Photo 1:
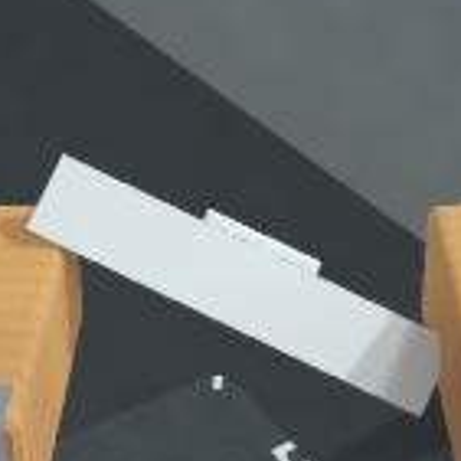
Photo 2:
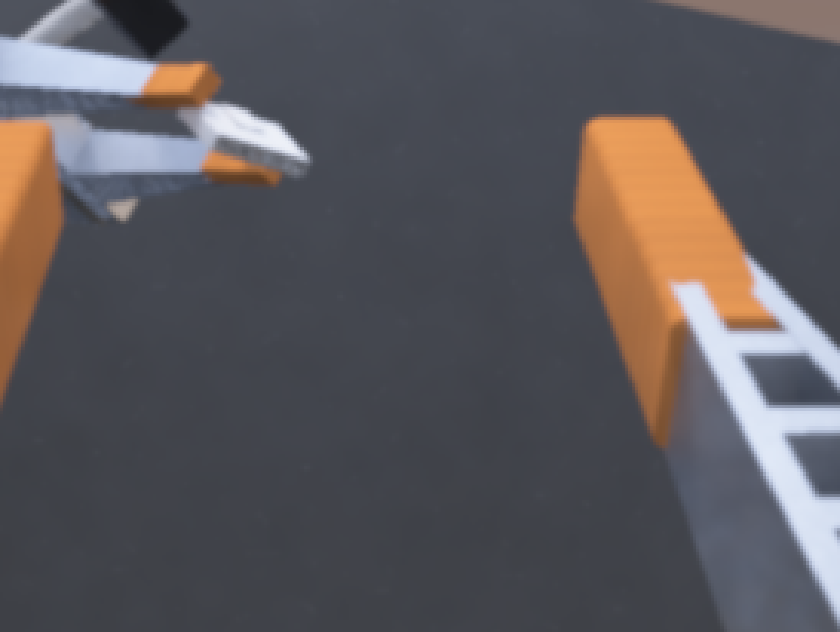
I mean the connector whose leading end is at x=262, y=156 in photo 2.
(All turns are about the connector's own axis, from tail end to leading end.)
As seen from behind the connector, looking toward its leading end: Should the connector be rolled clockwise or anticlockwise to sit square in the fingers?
Anticlockwise
